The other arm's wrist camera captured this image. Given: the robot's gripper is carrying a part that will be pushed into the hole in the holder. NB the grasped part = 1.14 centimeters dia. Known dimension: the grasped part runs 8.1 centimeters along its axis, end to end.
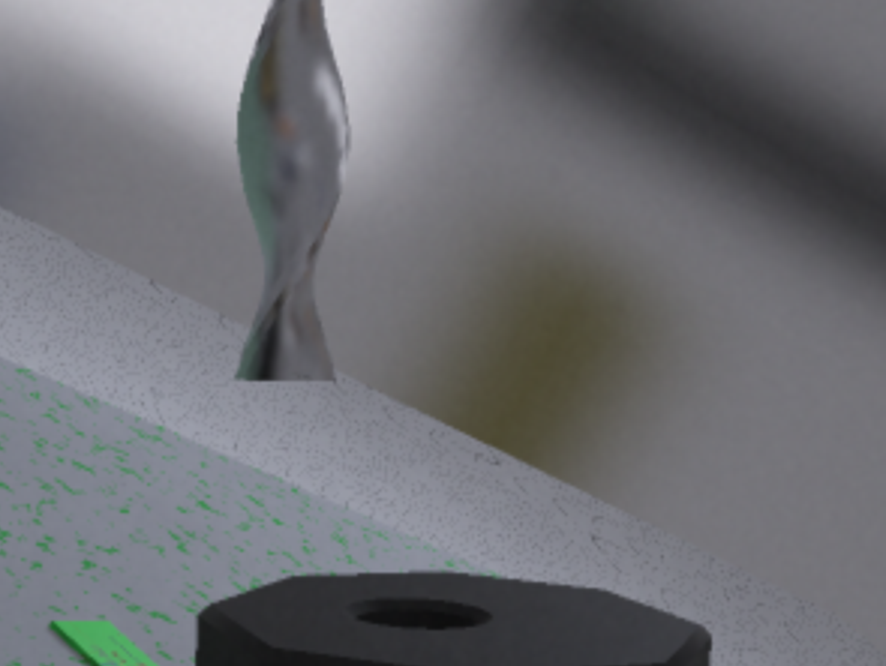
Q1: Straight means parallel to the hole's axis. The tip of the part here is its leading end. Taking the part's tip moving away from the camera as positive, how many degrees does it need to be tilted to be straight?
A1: -2°

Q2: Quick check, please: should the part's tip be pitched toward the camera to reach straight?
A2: Yes

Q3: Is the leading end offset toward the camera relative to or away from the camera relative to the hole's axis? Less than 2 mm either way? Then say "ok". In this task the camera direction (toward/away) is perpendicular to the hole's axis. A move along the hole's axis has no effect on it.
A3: away

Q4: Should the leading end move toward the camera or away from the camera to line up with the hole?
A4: toward

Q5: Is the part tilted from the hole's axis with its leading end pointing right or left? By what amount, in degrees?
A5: 0°
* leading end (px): (285, 379)
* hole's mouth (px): (418, 613)
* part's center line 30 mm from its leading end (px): (294, 81)
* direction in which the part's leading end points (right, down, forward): [-0.05, 0.99, 0.16]
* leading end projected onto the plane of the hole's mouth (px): (277, 580)
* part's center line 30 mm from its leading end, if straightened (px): (298, 83)
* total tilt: 2°
